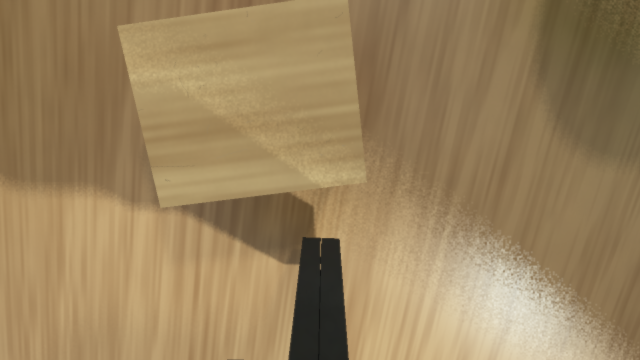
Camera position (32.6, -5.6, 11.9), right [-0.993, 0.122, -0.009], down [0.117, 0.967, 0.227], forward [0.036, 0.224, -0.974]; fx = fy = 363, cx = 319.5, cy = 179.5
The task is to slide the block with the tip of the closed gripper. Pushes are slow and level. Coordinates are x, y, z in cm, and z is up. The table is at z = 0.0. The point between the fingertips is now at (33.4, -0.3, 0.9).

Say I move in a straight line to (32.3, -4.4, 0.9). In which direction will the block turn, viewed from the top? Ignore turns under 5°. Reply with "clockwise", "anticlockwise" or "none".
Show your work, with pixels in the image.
The push goes from (320, 262) to (339, 135).
In the image, it goes mostly up.
The center of mass is at (264, 104). Projected to the push's height, it's at (271, 103).
The push's line passes right of the center of mass.
Pushing up, right of the center of mass, turns it counterclockwise.
Answer: anticlockwise

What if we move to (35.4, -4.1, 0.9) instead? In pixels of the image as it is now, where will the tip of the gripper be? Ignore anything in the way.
(238, 157)

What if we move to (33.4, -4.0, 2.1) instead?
(303, 157)

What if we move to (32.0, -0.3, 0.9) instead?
(362, 258)
